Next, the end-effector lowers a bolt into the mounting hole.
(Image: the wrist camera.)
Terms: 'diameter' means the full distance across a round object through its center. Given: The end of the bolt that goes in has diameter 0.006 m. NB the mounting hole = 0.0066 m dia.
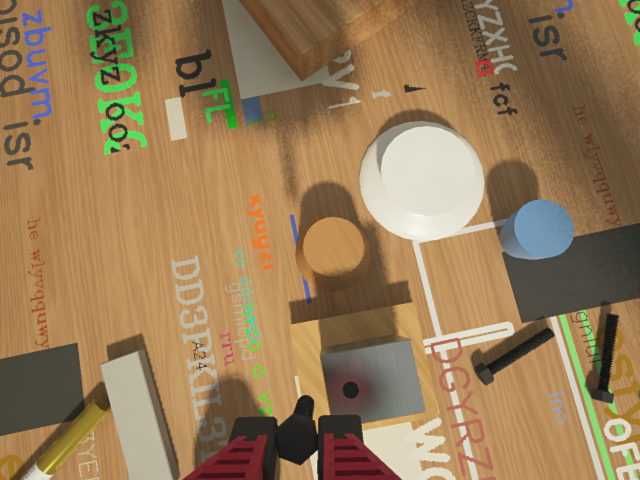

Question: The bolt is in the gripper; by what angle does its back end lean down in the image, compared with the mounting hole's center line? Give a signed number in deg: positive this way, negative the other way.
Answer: 0
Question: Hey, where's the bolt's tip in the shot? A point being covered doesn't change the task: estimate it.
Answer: (305, 403)
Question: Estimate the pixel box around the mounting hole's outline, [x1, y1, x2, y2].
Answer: [342, 381, 359, 398]
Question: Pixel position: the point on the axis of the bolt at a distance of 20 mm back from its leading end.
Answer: (302, 417)
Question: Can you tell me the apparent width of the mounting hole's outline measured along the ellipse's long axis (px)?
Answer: 17
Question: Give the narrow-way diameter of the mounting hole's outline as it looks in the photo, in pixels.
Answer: 17
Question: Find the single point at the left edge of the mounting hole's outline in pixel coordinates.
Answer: (342, 390)
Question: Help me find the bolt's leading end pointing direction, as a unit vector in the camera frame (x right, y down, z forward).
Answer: [0.02, 0.17, 0.98]
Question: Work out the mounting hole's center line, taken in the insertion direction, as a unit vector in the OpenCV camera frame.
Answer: [0.02, 0.17, 0.98]
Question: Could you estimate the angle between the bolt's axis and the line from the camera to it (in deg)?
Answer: 11
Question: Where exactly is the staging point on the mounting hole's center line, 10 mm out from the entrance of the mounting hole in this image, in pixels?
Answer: (352, 394)
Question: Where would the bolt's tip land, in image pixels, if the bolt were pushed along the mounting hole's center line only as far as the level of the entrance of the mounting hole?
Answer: (309, 389)
